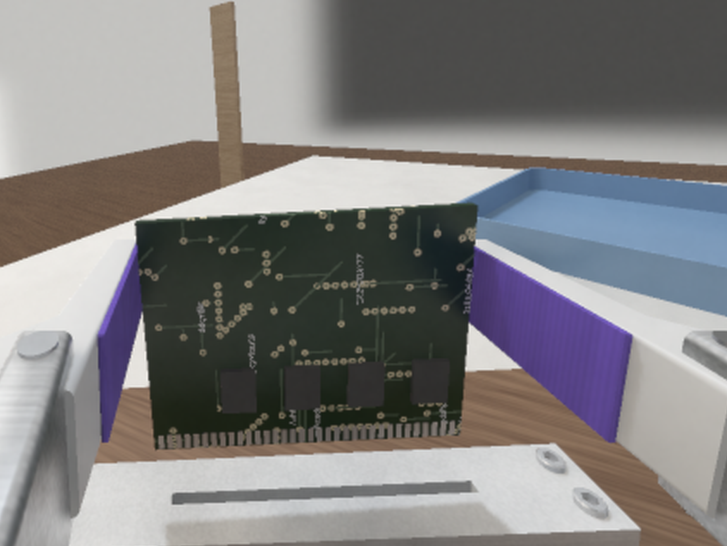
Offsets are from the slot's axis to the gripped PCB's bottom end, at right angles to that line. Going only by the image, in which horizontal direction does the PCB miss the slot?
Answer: Leftward
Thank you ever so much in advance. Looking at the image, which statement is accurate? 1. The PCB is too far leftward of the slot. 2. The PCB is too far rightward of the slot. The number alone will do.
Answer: 1
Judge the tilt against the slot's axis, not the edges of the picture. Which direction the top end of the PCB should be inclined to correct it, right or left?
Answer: It should be inclined to the left.
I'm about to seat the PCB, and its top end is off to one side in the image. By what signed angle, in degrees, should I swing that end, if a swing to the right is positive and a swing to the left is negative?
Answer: -1.6°
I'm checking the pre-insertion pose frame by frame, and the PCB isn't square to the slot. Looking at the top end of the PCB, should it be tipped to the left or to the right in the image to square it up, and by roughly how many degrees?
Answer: To the left, about 1.6°
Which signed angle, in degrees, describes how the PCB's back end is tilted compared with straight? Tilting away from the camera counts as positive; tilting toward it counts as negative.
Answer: -2.3°
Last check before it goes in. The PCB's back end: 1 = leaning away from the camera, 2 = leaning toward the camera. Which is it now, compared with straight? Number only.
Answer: 2
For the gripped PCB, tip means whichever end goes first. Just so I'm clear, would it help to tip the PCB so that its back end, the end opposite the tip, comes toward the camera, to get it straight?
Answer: No
